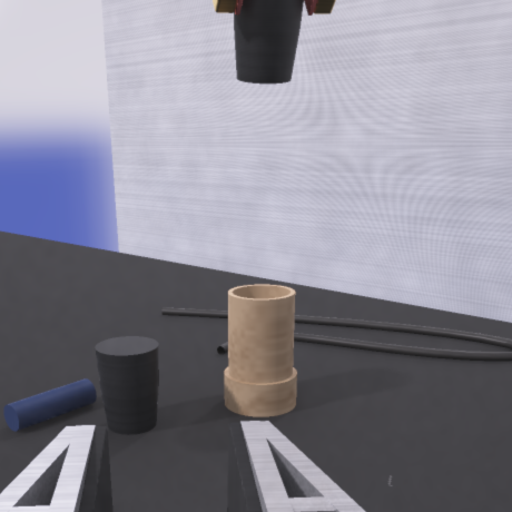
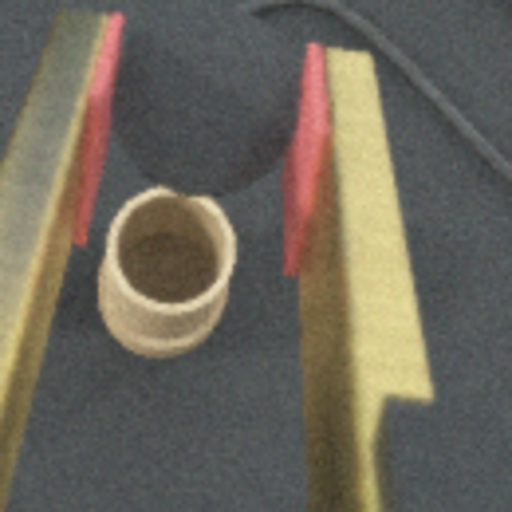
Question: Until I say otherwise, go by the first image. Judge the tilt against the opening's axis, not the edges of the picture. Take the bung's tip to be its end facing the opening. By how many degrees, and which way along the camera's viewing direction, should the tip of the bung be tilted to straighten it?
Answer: 12° toward the camera
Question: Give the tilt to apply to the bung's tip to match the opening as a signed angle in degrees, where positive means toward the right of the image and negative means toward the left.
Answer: +3°
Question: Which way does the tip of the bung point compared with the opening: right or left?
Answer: Left
